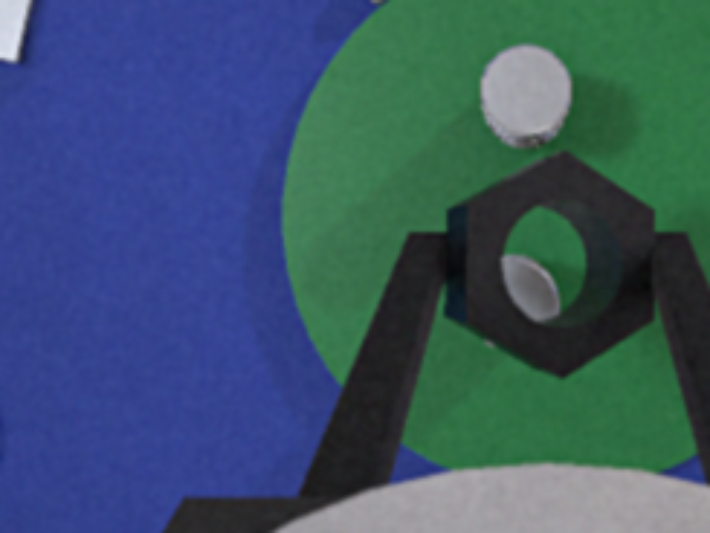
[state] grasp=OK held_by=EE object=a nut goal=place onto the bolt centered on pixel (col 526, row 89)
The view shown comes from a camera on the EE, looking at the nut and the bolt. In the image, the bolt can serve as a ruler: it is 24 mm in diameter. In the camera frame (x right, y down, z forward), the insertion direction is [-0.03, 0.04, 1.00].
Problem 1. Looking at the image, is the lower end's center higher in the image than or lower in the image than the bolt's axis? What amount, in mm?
lower, 43 mm
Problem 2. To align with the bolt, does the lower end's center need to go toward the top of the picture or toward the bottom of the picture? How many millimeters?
up, 43 mm
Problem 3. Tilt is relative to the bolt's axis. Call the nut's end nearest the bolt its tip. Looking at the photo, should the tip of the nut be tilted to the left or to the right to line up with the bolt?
To the right.
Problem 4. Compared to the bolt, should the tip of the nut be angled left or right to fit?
Right.
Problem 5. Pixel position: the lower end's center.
(532, 263)
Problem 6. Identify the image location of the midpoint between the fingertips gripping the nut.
(547, 250)
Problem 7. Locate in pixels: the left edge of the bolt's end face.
(483, 88)
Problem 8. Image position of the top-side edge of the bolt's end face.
(526, 46)
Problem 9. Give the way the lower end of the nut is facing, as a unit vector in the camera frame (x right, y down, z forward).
[-0.32, 0.07, 0.95]
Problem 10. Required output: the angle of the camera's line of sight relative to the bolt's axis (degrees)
9 deg
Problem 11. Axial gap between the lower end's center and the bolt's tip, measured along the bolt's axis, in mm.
Can't tell exactly when looking along the axis: probably 30 to 54 mm. A look from the side would help.
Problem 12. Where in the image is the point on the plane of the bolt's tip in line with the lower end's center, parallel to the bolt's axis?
(530, 259)
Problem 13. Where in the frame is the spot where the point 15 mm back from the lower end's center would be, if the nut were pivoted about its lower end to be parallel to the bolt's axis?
(533, 266)
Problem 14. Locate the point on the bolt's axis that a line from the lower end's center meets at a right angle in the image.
(527, 63)
